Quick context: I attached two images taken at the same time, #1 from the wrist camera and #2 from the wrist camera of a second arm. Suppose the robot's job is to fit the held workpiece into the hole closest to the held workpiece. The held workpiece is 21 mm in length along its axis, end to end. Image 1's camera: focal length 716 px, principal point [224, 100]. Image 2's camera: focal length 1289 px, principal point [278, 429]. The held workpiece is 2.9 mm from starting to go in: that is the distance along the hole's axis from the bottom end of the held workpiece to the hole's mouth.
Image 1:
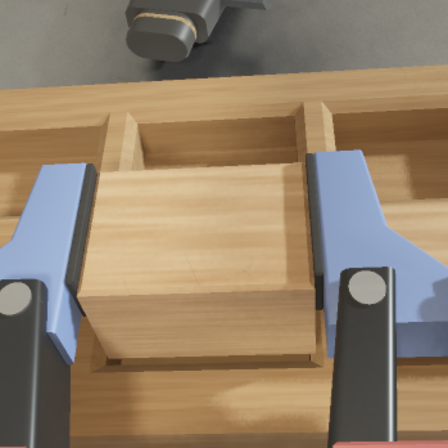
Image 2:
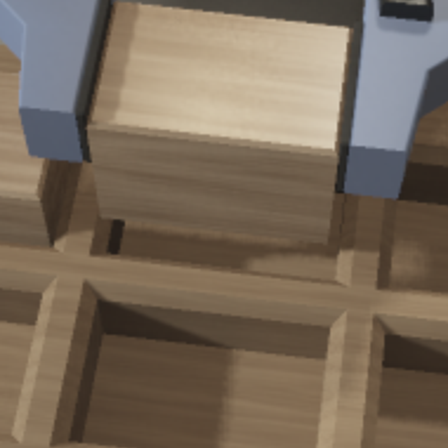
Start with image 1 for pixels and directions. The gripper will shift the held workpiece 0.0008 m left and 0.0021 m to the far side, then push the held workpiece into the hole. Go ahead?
Yes. It's already straight, so go ahead.

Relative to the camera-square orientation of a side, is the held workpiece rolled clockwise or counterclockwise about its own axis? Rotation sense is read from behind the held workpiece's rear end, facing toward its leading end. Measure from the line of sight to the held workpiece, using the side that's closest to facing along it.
Clockwise

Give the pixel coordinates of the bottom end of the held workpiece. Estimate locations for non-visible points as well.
[213, 295]

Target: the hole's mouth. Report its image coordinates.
[207, 293]

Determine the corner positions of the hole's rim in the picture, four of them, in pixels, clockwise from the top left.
[119, 240], [302, 233], [310, 355], [102, 360]

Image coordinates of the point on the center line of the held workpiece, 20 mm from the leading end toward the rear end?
[198, 229]

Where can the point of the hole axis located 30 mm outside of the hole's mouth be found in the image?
[183, 190]

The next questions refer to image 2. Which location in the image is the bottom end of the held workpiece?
[223, 172]

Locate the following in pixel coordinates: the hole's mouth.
[231, 195]

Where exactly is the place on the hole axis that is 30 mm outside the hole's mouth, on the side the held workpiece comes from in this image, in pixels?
[231, 56]

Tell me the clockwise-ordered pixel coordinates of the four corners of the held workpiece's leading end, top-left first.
[128, 105], [336, 129], [323, 242], [106, 216]

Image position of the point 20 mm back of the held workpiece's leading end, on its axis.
[223, 81]

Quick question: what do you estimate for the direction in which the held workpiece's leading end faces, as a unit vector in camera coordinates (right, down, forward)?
[-0.04, 0.42, 0.91]

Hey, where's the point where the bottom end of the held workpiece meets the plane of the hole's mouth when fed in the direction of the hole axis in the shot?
[223, 183]

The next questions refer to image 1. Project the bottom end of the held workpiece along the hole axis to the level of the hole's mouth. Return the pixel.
[215, 303]

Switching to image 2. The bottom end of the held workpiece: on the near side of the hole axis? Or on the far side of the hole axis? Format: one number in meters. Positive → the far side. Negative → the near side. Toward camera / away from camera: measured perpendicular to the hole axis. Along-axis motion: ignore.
0.0020
